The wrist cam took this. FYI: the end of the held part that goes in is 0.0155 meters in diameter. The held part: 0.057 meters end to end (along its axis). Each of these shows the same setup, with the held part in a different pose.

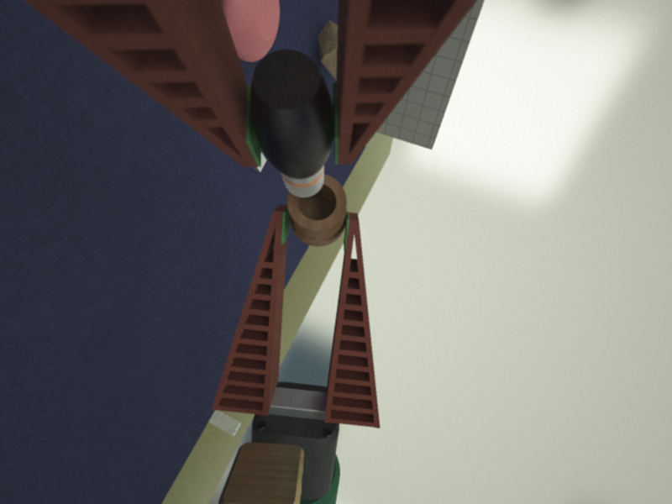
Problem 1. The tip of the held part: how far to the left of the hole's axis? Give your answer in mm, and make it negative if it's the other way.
+4.0
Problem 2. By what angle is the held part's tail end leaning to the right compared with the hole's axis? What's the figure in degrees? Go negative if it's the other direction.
0
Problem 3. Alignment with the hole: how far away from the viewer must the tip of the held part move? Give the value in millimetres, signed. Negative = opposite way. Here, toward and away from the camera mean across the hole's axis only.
-6.5
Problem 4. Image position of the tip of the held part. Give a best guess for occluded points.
[304, 178]
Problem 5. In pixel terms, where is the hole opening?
[317, 201]

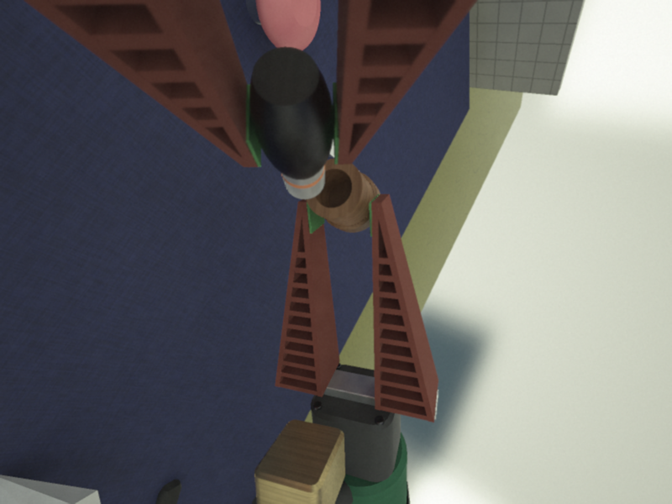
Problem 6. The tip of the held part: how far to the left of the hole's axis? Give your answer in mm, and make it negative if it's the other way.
+8.4
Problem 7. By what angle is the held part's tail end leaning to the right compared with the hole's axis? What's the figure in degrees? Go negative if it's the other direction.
+20
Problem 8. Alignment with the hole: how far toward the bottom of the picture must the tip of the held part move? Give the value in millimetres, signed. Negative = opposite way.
+1.4
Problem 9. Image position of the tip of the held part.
[304, 180]
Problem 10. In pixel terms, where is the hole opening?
[332, 188]

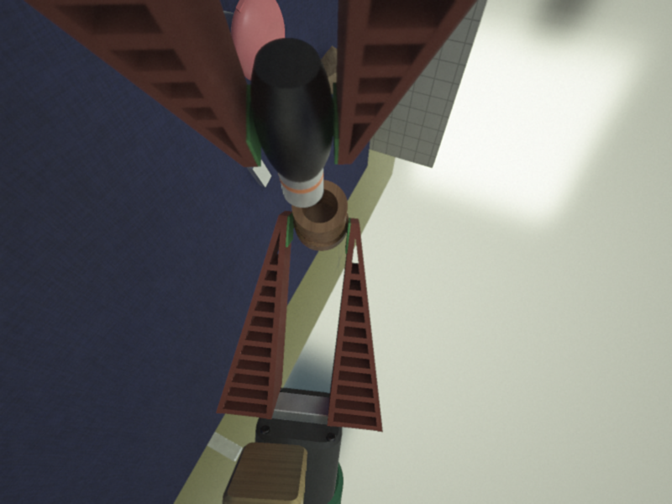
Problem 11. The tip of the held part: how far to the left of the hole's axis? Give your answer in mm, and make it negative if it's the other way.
+5.8
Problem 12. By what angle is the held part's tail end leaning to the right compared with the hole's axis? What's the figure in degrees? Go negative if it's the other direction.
+2
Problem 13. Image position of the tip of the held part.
[303, 190]
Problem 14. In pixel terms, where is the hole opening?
[319, 205]
